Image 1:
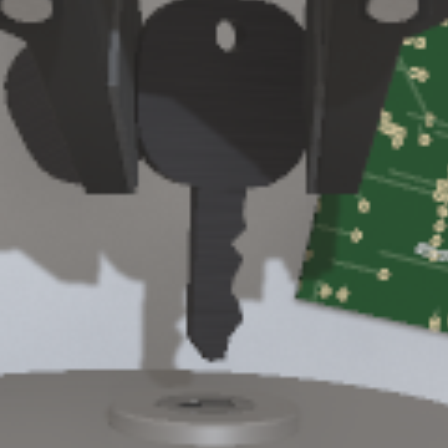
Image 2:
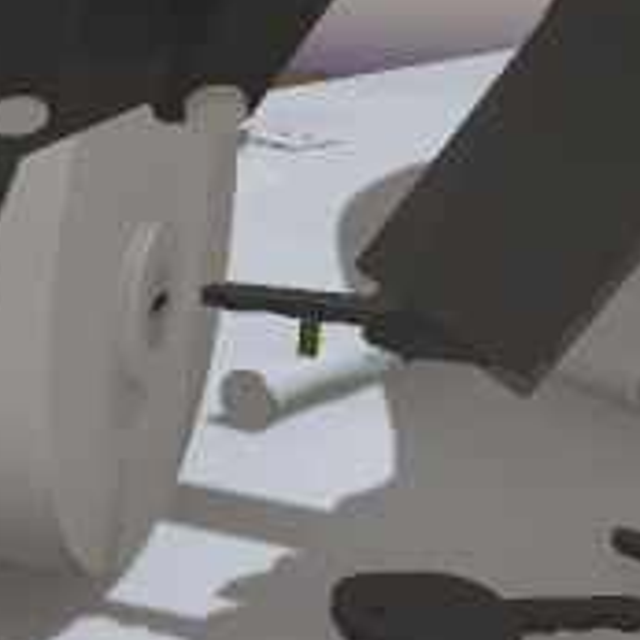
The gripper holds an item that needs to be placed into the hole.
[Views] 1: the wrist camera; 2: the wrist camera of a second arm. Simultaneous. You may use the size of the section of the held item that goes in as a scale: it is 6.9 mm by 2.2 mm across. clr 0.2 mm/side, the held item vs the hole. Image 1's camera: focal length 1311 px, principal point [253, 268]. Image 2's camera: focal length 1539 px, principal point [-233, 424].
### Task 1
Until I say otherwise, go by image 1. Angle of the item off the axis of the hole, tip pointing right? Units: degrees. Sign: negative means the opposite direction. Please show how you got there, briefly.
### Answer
Tip at [213, 359]
30 mm back along its center line: [222, 119]
If it were straight, that would be at [220, 119]
The difference has a component of 1.6 px right
At about 8.11 px/mm, that's 1.6 / 8.11 = 0.2 mm
Its back end leans asin(0.2 / 30) = 0° that way
Final answer: 0
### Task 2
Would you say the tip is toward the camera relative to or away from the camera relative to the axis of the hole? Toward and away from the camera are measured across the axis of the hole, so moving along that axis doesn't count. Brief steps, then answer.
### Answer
Image 1: tip at [213, 359], hole at [206, 403]
Image 2: tip at [203, 294], hole at [158, 303]
Let g be the gap along the axis, d the offset away from image 1's camera, and s the offset to the right in image 1
s ≈ 0.8 mm
In image 1 it looks 5.6 mm out along the axis: 0.98 g + 0.2 d = 5.6
In image 2 it looks -2.0 mm across the axis (down is positive): 1.0 d - 0.08 s = -2.0
Solving: g = 6.1 mm, d = -1.9 mm
Final answer: Toward
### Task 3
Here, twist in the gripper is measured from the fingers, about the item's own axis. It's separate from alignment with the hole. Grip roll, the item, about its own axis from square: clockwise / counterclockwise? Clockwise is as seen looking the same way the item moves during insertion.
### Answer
Counterclockwise
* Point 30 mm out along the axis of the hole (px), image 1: [212, 167]
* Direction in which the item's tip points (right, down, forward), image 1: [-0.04, 0.99, 0.09]
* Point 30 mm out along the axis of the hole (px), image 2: [385, 329]
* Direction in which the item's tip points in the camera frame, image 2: [-0.87, -0.15, 0.48]
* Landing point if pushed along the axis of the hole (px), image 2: [159, 289]
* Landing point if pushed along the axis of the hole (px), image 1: [212, 407]
